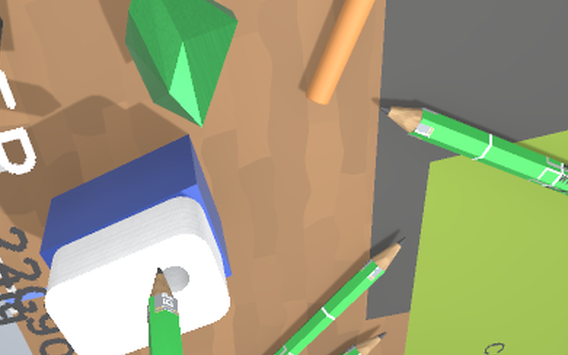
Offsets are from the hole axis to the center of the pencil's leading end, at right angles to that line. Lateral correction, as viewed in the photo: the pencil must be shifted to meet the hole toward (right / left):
Right

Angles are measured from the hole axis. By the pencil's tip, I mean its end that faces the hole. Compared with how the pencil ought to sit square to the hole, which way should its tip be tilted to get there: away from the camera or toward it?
Away from the camera

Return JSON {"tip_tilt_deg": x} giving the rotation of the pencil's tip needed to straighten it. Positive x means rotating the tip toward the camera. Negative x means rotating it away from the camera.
{"tip_tilt_deg": -10.3}

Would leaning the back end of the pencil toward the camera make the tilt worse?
No

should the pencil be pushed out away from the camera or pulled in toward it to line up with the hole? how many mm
pushed out away from the camera, 10 mm
